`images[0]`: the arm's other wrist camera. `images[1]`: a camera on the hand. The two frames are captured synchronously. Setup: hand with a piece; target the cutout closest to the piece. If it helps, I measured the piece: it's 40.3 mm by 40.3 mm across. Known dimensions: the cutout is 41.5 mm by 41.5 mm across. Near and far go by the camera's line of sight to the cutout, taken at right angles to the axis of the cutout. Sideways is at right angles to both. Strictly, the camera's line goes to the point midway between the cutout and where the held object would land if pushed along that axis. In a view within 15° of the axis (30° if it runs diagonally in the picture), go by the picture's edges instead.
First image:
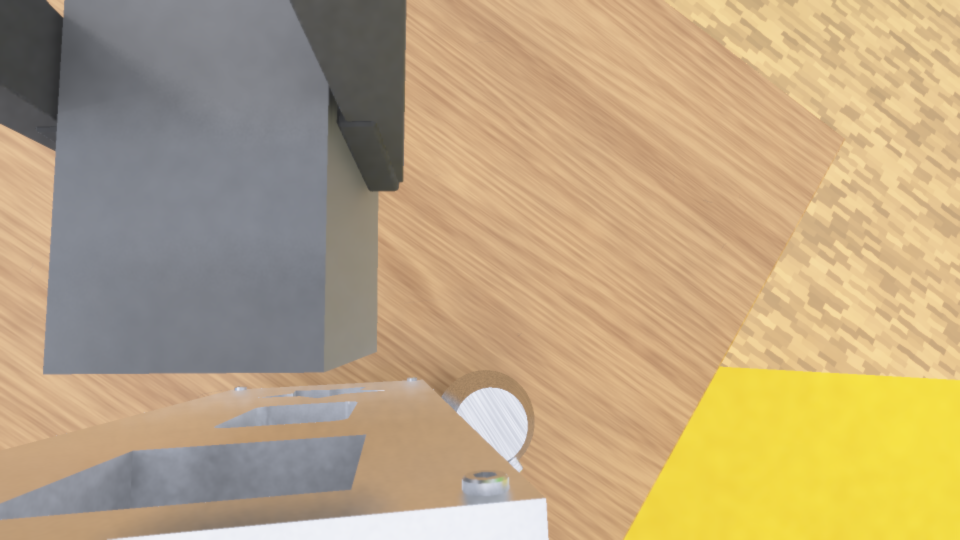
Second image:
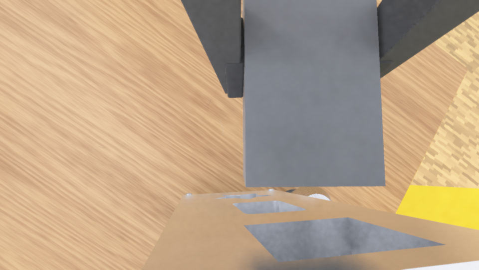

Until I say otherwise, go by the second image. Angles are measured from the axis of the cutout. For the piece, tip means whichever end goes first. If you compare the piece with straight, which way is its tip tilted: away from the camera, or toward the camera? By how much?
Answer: Away from the camera, 3 degrees
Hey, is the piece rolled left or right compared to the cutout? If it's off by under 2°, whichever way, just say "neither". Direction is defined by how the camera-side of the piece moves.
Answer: Left
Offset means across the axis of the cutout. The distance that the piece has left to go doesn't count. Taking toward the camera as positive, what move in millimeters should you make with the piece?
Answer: 13.5 mm
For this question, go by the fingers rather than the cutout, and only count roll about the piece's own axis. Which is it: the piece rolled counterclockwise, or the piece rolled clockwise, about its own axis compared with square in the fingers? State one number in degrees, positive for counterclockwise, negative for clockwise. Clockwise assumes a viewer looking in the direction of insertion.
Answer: 0
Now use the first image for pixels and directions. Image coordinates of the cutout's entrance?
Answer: (219, 466)
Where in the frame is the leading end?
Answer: (244, 360)
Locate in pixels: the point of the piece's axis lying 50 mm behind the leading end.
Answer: (252, 92)
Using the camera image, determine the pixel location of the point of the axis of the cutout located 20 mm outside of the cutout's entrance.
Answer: (222, 332)
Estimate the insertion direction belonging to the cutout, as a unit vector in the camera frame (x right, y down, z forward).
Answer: [0.04, 0.99, -0.14]
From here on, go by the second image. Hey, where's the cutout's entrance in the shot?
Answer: (323, 233)
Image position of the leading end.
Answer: (299, 180)
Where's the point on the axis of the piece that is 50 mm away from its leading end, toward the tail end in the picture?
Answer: (296, 46)
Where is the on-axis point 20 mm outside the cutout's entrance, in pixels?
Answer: (318, 166)
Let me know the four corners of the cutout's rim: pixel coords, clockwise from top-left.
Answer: (243, 225), (348, 217), (446, 244), (278, 262)
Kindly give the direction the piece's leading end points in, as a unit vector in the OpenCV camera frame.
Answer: [0.01, 1.00, -0.08]
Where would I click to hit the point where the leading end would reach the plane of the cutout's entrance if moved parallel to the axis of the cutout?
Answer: (302, 224)
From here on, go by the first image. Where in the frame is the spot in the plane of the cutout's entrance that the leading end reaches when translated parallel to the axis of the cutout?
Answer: (243, 448)
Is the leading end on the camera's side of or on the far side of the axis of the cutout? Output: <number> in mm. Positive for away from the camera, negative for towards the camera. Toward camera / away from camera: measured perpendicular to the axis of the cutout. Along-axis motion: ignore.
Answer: 14.5
